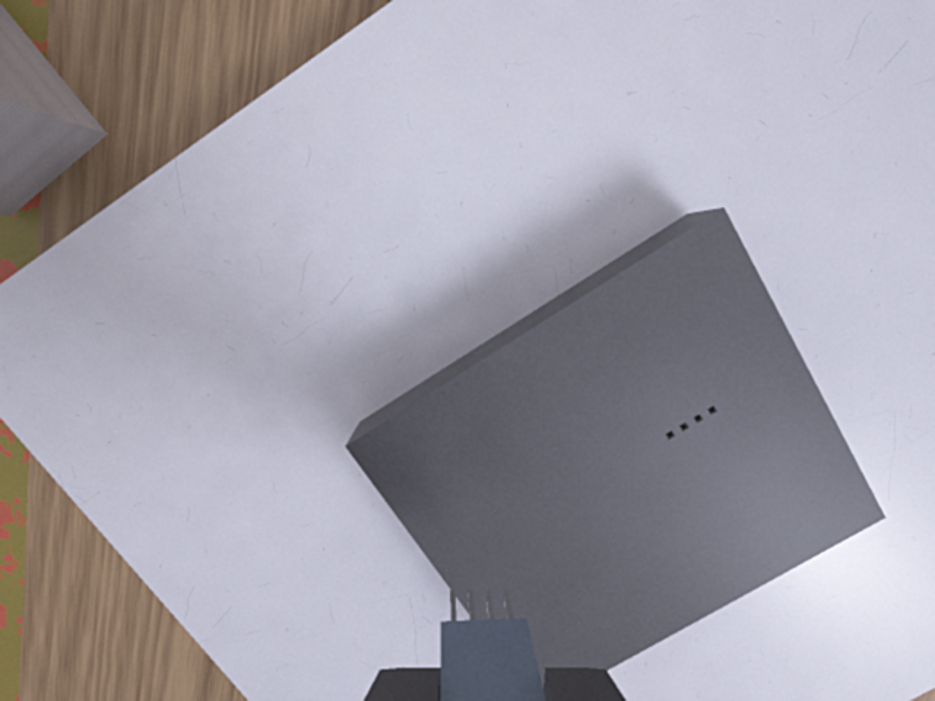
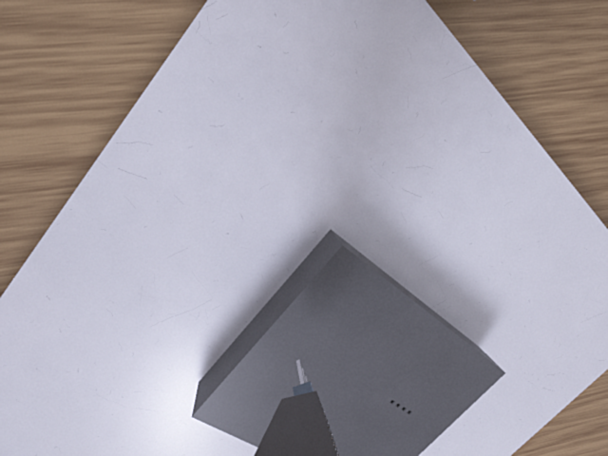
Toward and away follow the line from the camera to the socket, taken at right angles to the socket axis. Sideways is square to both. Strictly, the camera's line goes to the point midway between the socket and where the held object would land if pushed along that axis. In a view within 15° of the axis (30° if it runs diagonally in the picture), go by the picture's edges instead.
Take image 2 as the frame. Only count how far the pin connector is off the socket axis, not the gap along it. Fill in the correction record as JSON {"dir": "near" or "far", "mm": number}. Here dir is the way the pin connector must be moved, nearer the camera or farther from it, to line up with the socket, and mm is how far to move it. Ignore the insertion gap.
{"dir": "far", "mm": 35}
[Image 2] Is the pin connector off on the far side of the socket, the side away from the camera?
No
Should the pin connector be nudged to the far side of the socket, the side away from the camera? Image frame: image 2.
Yes
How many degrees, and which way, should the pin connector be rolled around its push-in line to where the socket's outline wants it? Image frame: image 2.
33° counterclockwise.
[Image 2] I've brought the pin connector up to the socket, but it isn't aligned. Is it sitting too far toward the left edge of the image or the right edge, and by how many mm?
The left edge, 20 mm
